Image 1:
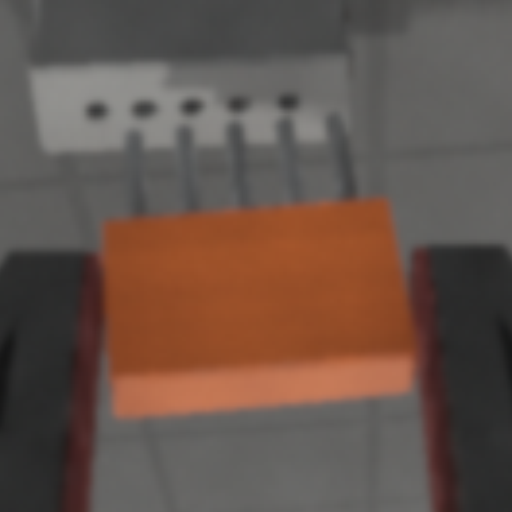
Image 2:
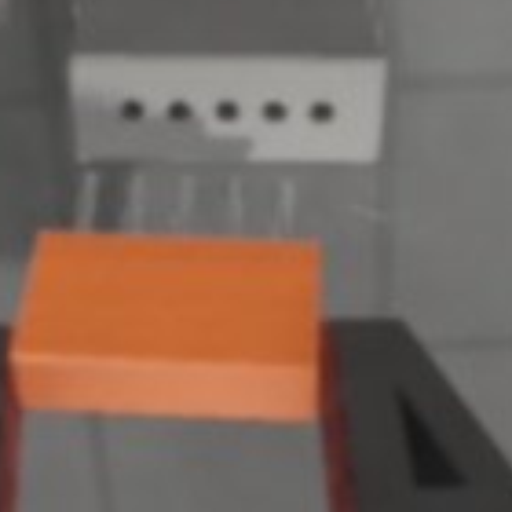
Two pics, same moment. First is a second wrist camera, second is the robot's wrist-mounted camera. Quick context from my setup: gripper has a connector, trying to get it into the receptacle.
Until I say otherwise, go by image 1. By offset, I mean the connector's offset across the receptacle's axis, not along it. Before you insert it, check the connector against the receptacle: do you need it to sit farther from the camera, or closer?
Farther
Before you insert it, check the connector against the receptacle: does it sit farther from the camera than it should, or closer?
Closer
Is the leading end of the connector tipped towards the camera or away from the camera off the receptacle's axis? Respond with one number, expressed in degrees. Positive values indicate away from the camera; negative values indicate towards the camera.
0
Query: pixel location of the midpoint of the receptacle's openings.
(193, 108)
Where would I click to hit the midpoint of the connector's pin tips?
(233, 127)
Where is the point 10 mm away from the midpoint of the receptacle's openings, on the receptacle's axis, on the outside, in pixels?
(196, 215)
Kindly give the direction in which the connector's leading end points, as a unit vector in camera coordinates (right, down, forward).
[-0.10, -0.75, 0.65]
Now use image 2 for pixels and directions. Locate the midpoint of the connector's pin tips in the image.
(186, 182)
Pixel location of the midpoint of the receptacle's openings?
(226, 112)
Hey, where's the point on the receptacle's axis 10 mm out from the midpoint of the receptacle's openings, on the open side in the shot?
(227, 193)
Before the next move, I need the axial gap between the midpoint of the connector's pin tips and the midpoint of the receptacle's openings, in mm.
4.7 mm
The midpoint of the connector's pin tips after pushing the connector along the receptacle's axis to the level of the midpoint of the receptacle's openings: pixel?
(187, 145)
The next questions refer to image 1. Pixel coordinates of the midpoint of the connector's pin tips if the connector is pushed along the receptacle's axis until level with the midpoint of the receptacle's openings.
(231, 78)
